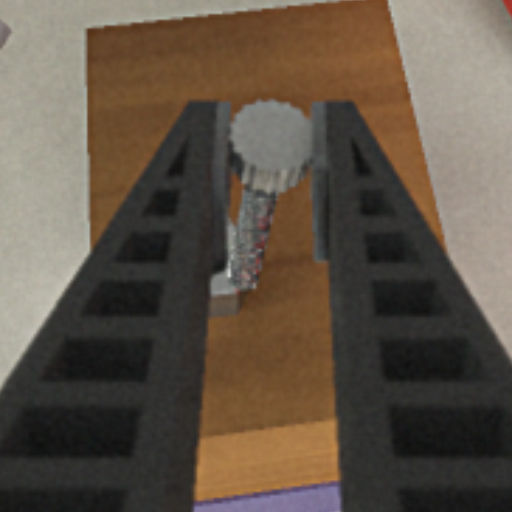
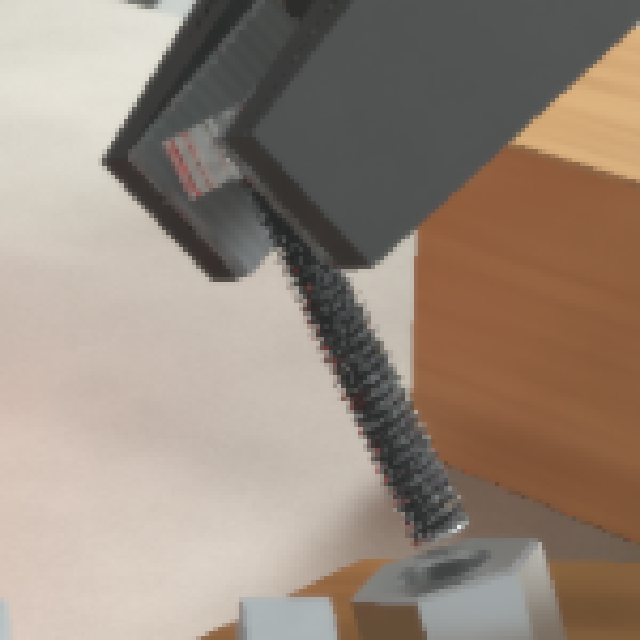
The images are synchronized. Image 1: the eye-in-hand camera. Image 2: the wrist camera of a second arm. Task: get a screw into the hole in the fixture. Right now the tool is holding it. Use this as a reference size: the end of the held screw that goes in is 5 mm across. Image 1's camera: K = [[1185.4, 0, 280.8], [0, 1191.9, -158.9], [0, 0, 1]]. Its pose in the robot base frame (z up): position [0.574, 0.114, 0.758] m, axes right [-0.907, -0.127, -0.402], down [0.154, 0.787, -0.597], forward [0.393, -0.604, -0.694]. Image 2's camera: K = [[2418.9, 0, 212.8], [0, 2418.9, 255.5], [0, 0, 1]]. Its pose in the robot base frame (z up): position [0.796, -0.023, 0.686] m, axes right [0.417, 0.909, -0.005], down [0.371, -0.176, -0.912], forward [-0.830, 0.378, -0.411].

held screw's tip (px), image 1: (242, 277)
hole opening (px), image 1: (209, 255)
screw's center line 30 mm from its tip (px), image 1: (268, 158)
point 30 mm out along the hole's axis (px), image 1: (200, 158)
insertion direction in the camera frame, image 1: [0.00, 0.70, 0.72]
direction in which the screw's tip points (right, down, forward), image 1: [-0.14, 0.77, 0.62]
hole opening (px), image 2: (444, 566)
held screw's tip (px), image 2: (442, 533)
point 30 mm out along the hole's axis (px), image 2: (333, 164)
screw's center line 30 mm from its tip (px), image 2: (265, 171)
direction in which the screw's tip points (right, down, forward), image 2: [0.44, 0.90, 0.04]
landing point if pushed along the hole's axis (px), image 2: (444, 544)
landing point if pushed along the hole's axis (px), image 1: (242, 279)
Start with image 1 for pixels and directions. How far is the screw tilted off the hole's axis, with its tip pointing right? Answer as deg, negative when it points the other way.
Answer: -9
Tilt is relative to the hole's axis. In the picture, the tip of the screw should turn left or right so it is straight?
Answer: right
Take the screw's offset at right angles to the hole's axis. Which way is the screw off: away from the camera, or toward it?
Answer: toward
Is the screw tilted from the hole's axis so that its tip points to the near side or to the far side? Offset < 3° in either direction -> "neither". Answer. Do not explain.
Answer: near side
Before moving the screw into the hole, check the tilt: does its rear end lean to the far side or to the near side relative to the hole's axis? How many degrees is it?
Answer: far side, 6°
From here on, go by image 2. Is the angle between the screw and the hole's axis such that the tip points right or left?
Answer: right
